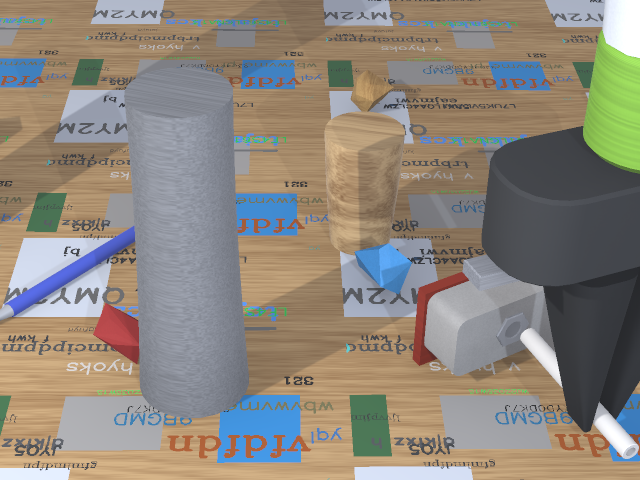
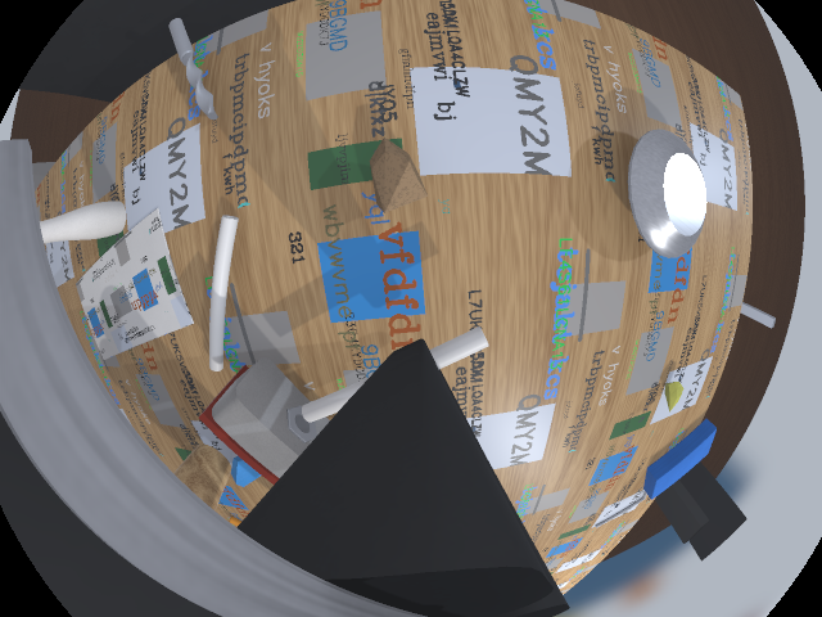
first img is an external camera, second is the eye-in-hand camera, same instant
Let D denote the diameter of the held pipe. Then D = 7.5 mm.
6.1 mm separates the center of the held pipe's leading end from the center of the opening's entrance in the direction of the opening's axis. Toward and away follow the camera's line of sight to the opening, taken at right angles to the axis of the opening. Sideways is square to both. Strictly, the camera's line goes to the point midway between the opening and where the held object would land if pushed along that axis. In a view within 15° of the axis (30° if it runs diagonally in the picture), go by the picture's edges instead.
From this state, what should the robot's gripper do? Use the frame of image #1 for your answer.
Swing the held pipe's back end 6.2° up in the image and 5.5° away from the camera, pivoting on its leading end. Move the held pipe 2.4 mm down in the image and 1.6 mm towards the camera. Then guide it straight in.
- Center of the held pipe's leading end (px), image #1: [527, 335]
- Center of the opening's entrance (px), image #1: [513, 330]
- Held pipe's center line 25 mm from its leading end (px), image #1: [559, 371]
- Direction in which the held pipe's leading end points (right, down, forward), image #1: [-0.39, -0.53, 0.75]
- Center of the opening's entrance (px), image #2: [303, 423]
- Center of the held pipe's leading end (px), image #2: [307, 413]
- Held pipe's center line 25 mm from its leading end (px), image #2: [358, 392]
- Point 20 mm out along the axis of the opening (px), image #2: [336, 403]
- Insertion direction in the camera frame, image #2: [-0.82, 0.55, 0.16]
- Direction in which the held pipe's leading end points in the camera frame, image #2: [-0.89, 0.43, 0.12]
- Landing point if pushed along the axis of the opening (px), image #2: [298, 419]
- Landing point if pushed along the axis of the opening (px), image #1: [518, 327]
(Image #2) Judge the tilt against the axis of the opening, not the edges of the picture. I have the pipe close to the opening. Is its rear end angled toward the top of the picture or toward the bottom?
Bottom
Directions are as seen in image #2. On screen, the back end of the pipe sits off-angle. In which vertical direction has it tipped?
Down
